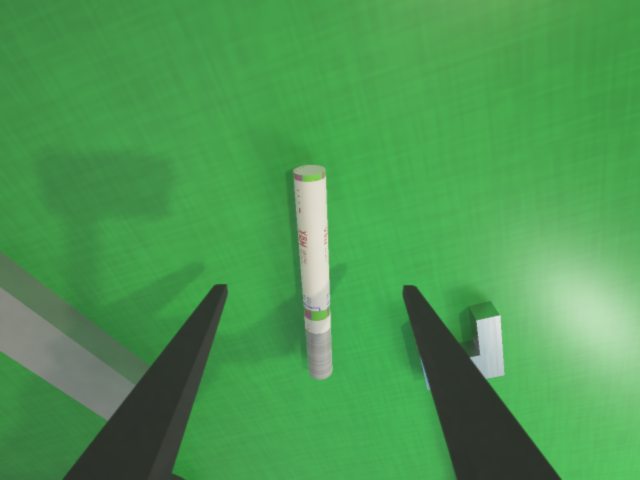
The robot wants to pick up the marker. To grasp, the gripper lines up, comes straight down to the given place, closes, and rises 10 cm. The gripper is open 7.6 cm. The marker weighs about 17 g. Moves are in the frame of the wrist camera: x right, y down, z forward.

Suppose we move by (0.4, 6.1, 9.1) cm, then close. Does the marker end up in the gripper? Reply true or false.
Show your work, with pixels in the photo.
Open fingertips: (267, 360) and (379, 361)
Their height above the table: 0.4 cm
Way in: clear.
The fingers overlap it by 1.2 cm from their tips.
Width at the pads: 1.6 cm
Once gripped, the pads press on it head-on.
Weight: about 17 g
Center of mass: (315, 286), 6.5 cm horizontally from the middle of where it's gripped
The pads can hold that.
Answer: true

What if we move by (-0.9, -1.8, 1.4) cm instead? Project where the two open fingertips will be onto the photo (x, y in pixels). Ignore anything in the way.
(217, 246) and (377, 247)

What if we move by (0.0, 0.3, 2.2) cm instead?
(238, 289) and (393, 290)

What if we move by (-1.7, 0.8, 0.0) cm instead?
(187, 307) and (363, 308)

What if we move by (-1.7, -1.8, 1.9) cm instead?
(202, 245) and (359, 247)

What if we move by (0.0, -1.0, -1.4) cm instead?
(218, 266) and (410, 267)

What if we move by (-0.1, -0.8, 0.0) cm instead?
(224, 269) and (399, 270)

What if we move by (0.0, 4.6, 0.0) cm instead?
(227, 393) and (402, 394)
